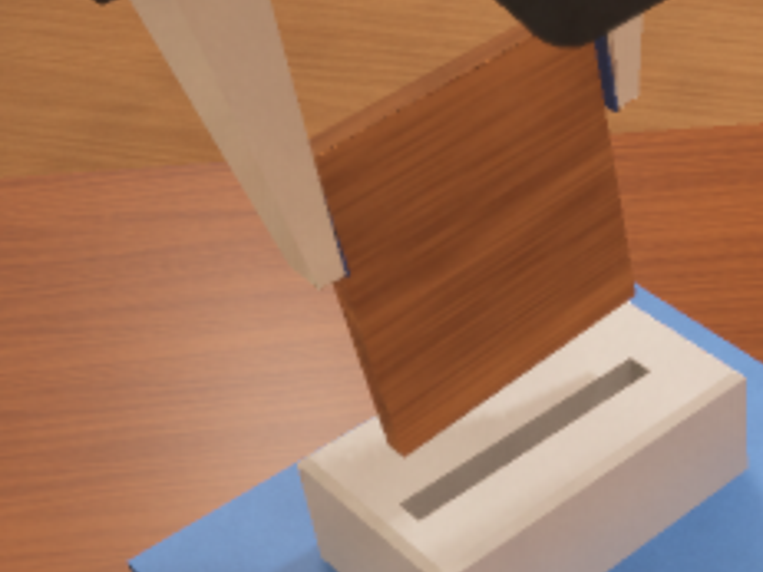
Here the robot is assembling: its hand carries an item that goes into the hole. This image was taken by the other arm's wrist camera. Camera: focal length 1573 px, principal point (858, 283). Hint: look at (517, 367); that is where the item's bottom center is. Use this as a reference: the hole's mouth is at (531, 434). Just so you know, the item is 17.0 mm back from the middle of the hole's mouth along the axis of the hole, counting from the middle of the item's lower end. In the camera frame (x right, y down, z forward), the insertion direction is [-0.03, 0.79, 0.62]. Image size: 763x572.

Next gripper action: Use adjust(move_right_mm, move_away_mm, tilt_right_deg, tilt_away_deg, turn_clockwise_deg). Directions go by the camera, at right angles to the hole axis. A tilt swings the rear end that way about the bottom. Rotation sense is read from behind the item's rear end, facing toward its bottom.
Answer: adjust(0.8, -1.7, 4, 4, 0)
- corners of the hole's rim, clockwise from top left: (398, 504), (630, 357), (651, 371), (418, 521)
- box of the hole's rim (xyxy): [398, 357, 651, 521]
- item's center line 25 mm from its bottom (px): (495, 274)
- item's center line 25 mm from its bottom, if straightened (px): (504, 268)
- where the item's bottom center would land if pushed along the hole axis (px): (526, 429)
